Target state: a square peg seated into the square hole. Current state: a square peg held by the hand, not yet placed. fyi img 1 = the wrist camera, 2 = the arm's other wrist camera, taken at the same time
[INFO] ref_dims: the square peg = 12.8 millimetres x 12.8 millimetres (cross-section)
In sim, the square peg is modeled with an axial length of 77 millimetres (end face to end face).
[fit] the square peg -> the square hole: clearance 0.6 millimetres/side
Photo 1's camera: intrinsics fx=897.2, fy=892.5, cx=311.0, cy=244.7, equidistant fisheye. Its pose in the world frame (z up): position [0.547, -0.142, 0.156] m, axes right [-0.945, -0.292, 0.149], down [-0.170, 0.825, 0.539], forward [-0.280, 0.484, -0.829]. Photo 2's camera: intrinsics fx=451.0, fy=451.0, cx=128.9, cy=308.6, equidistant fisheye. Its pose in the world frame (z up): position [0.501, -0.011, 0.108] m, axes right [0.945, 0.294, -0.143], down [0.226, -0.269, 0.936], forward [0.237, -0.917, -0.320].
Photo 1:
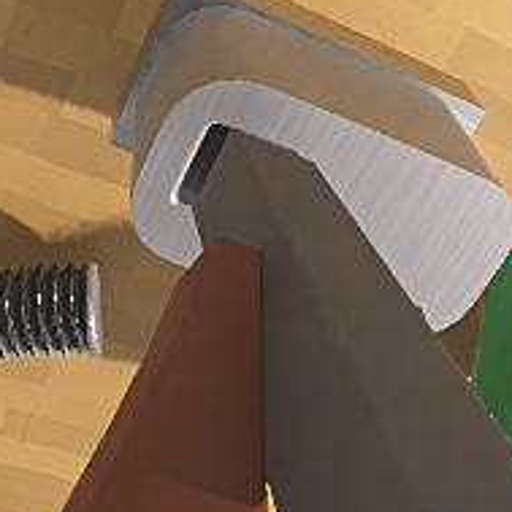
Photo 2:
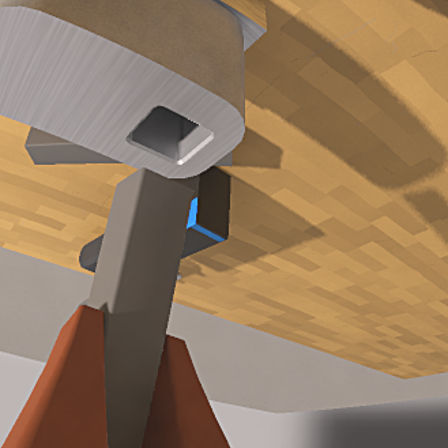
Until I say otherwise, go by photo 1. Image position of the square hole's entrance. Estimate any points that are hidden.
[235, 179]
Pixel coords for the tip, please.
[254, 188]
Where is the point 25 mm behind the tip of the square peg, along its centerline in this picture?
[291, 266]
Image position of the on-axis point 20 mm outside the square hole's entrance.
[247, 254]
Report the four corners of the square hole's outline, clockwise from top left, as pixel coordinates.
[211, 122], [299, 156], [257, 232], [172, 202]
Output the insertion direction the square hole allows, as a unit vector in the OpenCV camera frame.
[-0.15, -0.54, 0.83]
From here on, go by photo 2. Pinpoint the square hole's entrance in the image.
[169, 137]
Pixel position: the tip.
[154, 187]
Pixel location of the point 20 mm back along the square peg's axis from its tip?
[134, 275]
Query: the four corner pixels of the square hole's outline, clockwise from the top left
[158, 106], [213, 134], [178, 164], [126, 140]
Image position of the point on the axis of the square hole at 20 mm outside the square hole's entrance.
[159, 213]
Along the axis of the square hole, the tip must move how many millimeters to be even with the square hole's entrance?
11.0 mm
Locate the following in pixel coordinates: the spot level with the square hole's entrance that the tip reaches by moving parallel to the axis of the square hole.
[159, 148]
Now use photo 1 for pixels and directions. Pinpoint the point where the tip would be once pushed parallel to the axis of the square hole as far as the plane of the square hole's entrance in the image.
[246, 151]
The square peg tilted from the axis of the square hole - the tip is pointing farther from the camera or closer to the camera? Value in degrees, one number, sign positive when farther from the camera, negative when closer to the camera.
9
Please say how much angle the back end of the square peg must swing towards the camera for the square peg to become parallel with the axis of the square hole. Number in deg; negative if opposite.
-9
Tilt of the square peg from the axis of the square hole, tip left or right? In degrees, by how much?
5° left
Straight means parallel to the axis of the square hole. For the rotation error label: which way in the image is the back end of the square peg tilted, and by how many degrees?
Right, 5°
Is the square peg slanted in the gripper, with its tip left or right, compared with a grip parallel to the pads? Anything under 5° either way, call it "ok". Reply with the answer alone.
ok
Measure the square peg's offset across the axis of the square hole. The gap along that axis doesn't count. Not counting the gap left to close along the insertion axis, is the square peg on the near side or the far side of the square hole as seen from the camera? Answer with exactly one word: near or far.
near
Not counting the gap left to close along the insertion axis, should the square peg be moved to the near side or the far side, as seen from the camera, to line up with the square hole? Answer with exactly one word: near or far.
far
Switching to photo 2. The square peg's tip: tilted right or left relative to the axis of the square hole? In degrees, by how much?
4° right
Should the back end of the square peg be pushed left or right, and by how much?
Right, 4°
